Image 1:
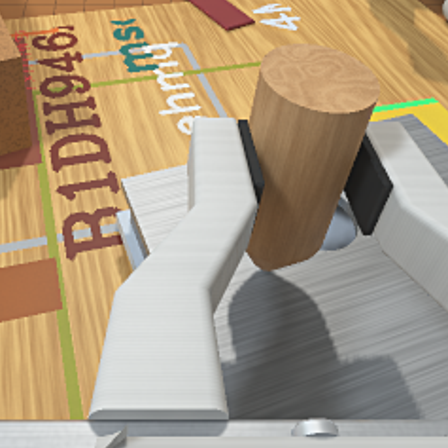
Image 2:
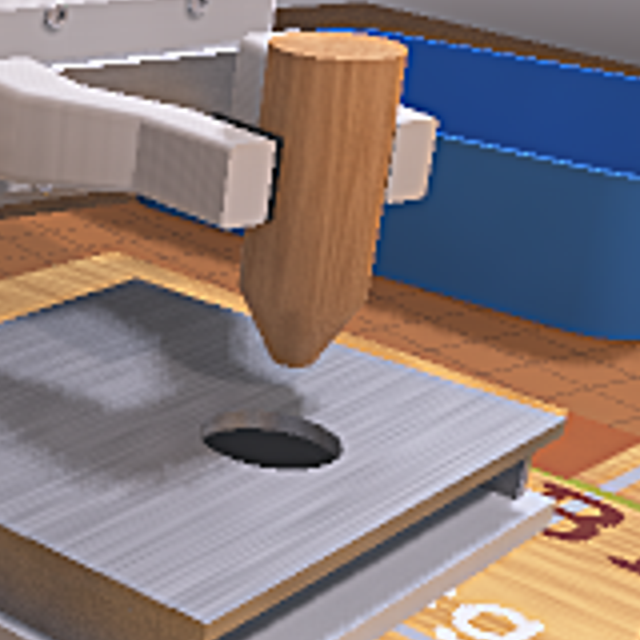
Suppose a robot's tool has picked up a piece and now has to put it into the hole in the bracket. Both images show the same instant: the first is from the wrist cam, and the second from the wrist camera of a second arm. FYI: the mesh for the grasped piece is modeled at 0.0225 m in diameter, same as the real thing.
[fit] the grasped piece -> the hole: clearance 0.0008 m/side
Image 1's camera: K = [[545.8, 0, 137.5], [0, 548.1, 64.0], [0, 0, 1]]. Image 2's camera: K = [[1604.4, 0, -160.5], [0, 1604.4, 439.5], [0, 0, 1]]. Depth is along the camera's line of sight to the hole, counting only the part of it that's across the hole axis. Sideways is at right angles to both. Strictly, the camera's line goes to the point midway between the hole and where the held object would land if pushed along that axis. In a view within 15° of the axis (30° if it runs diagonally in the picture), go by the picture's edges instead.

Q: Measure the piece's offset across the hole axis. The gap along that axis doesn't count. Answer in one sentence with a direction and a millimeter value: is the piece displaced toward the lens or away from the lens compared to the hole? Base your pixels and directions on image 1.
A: It is displaced 24.1 mm toward the lens.
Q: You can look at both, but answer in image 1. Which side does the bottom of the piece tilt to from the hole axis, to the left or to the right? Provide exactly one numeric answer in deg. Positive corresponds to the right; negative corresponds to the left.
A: -1
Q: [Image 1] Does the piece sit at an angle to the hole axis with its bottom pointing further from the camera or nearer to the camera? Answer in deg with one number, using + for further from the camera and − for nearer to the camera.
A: -1
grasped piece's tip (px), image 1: [265, 257]
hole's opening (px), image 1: [314, 215]
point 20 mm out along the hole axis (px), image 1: [330, 165]
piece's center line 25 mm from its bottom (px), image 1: [285, 189]
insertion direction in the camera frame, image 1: [-0.02, 0.81, 0.58]
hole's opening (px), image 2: [270, 439]
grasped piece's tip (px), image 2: [292, 359]
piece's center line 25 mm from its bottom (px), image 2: [311, 228]
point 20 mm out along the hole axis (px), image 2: [287, 329]
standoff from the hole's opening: 0.0052 m
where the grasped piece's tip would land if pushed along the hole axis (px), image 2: [288, 385]
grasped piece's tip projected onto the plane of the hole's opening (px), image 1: [262, 269]
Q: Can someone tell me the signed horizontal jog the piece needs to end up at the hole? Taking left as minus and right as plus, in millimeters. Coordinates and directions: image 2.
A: -1.6 mm
